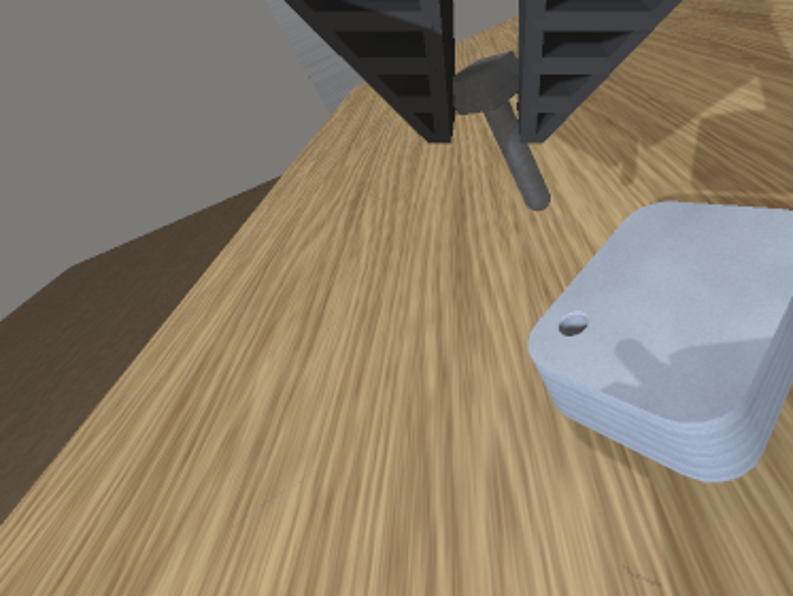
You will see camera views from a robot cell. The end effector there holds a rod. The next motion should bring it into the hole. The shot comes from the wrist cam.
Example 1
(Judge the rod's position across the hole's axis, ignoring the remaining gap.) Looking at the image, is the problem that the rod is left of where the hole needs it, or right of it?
It's right of it.
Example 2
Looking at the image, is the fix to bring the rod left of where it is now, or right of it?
The fix is to bring it left.
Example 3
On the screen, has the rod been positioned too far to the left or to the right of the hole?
It has been positioned too far to the right.
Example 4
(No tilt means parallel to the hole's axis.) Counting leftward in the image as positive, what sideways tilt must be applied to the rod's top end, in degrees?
-1.5°
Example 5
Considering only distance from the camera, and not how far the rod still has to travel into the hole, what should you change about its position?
Move it closer to the camera
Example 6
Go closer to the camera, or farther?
Closer.
